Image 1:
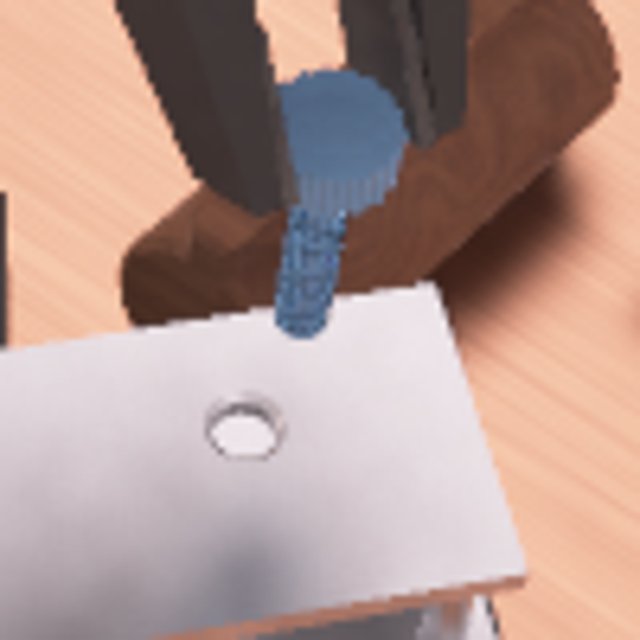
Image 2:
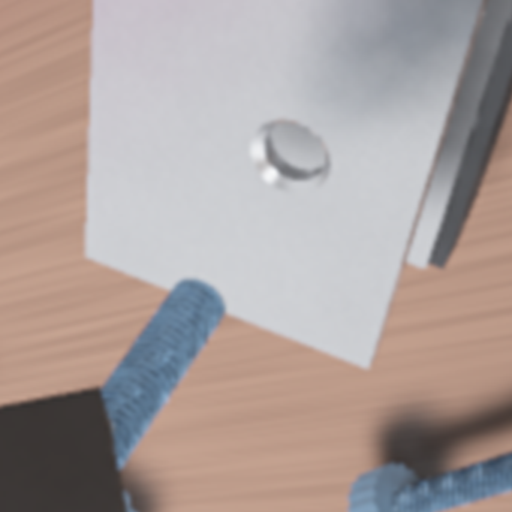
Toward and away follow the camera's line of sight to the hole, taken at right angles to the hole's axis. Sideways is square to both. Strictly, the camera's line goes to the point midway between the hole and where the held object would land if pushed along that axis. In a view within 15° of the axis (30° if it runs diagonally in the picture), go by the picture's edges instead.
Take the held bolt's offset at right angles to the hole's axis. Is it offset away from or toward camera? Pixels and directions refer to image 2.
Away
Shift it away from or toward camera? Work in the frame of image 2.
Toward
